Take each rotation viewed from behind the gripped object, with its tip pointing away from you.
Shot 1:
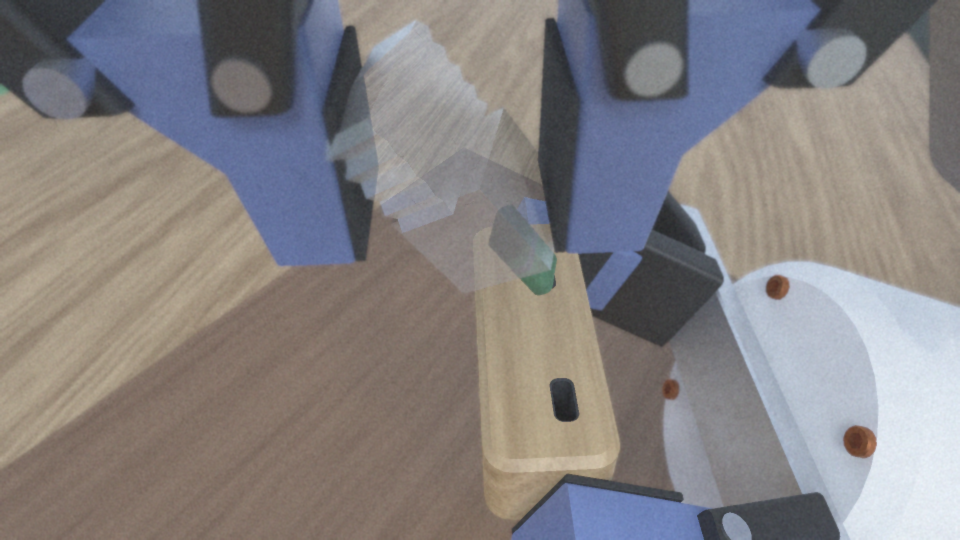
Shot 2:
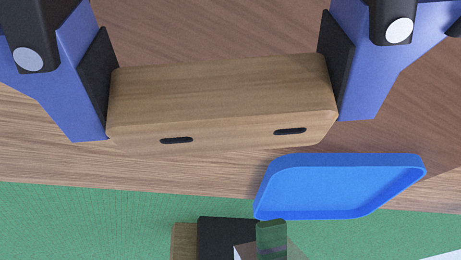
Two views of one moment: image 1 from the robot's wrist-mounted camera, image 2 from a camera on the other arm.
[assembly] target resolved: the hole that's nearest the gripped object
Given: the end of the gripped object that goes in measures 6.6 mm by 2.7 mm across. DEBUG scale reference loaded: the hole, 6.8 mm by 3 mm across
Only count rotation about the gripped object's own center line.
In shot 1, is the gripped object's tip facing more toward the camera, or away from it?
away

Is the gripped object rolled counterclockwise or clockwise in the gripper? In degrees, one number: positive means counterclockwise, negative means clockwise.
-17

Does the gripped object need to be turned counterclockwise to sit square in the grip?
yes
